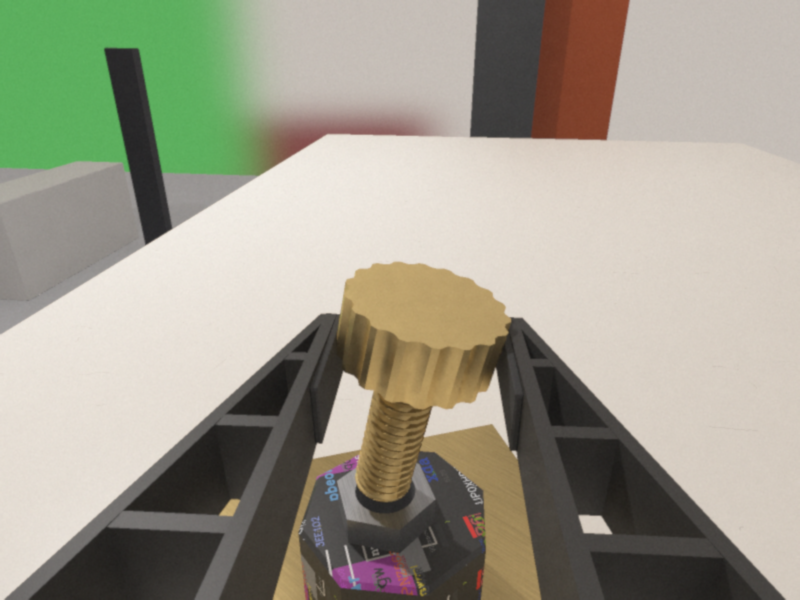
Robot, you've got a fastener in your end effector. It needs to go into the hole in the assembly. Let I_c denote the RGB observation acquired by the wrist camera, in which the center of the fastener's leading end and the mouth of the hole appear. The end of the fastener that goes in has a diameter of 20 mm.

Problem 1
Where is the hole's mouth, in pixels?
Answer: [385, 489]

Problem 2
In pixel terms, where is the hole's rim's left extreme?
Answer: [355, 490]

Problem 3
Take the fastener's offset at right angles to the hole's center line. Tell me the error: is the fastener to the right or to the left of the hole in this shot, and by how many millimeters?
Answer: To the left, 1 millimeter

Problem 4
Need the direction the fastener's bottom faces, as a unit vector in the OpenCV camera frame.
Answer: [-0.19, 0.86, 0.48]

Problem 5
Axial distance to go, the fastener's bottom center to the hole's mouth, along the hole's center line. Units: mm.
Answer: 6 mm

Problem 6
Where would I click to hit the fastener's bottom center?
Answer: [382, 480]

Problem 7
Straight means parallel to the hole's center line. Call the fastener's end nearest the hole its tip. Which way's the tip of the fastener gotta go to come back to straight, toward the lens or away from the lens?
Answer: Toward

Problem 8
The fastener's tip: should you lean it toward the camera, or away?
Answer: toward

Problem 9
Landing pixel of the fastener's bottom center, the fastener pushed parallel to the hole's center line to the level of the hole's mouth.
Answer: [382, 492]

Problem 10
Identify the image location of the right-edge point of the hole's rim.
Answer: [415, 489]

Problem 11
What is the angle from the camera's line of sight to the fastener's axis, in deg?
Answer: 43 degrees

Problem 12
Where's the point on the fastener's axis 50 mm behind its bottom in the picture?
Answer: [411, 365]
